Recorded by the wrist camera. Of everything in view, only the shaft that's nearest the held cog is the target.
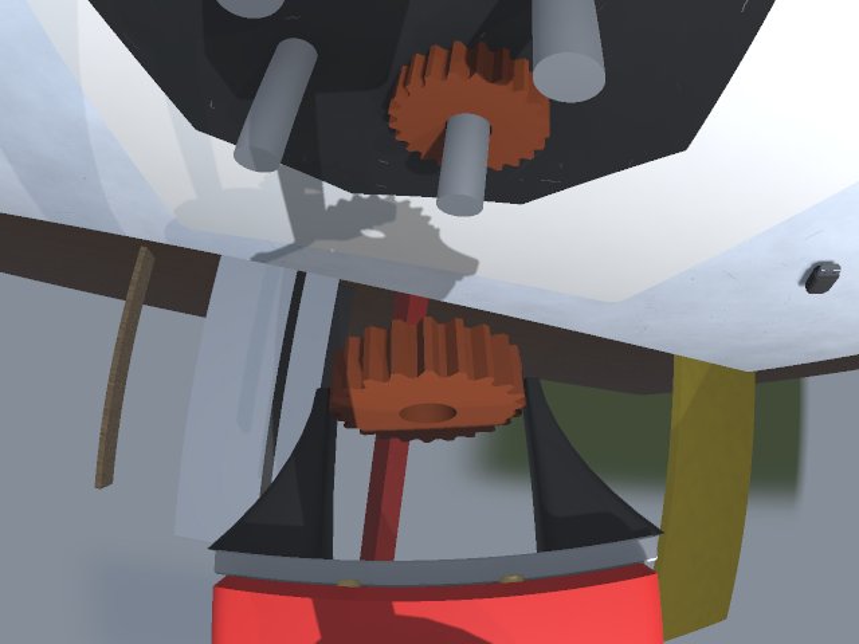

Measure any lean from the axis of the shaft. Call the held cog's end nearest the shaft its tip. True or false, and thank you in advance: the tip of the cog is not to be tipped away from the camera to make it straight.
True
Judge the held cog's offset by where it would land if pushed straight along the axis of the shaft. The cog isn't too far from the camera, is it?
Yes, it is.
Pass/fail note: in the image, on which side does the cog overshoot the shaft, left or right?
Left
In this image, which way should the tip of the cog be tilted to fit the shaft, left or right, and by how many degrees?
Right, 8.3 degrees
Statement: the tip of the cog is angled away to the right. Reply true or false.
false
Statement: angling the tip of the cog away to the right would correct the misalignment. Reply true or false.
true
